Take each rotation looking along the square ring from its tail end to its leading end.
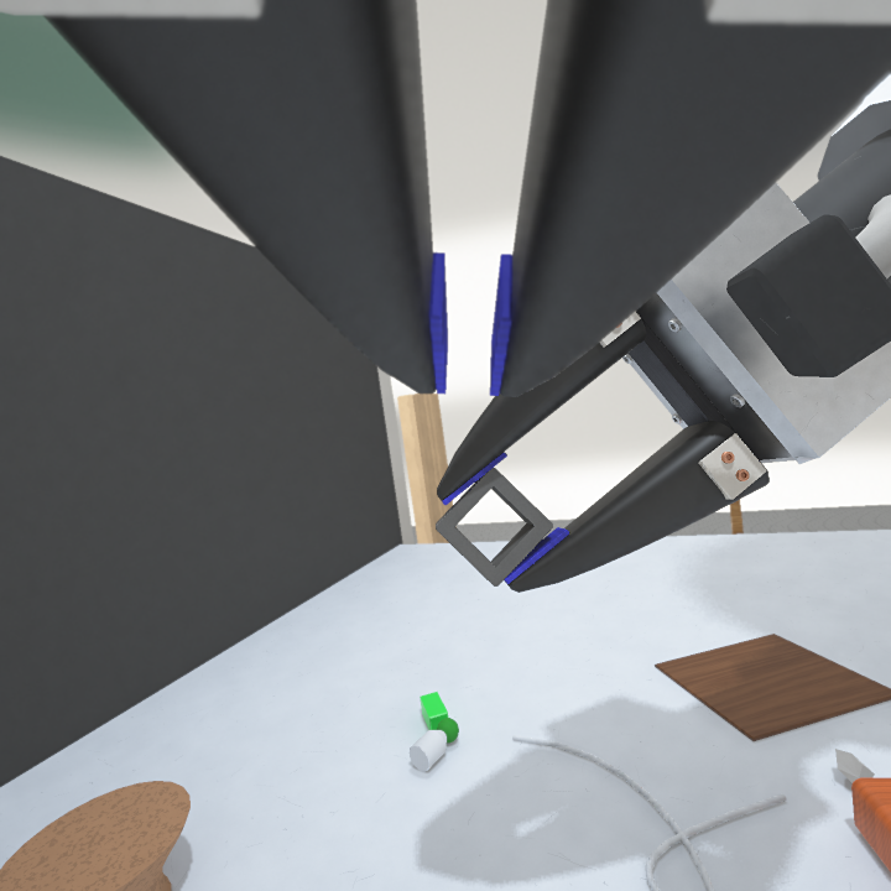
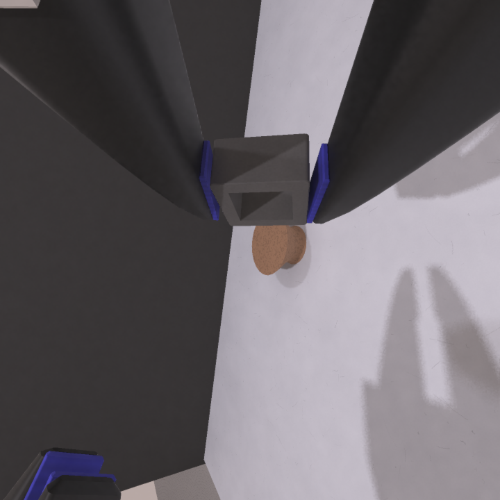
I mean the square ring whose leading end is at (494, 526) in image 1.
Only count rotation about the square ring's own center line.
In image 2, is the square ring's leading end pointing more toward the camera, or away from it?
Toward
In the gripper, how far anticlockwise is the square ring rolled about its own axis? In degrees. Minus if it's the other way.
-7
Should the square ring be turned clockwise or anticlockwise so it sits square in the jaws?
Anticlockwise
